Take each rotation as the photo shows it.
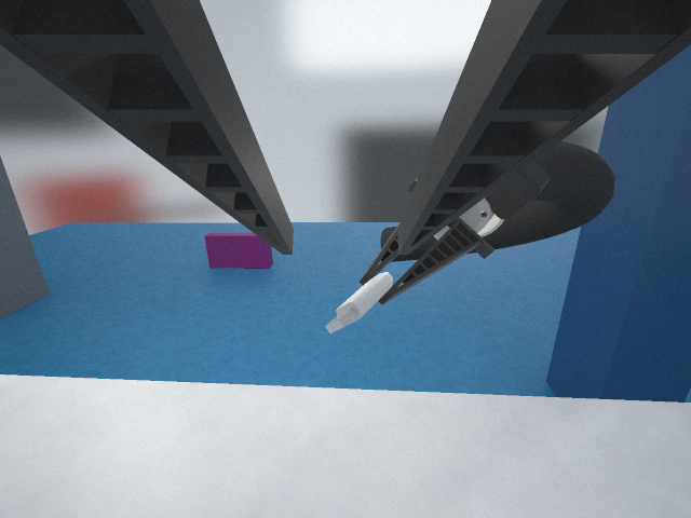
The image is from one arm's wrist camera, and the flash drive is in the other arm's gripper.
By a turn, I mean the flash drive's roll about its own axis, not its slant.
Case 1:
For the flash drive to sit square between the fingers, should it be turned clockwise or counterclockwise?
counterclockwise
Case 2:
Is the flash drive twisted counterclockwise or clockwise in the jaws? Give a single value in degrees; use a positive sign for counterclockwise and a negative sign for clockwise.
-12
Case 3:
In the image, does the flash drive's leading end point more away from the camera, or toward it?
toward
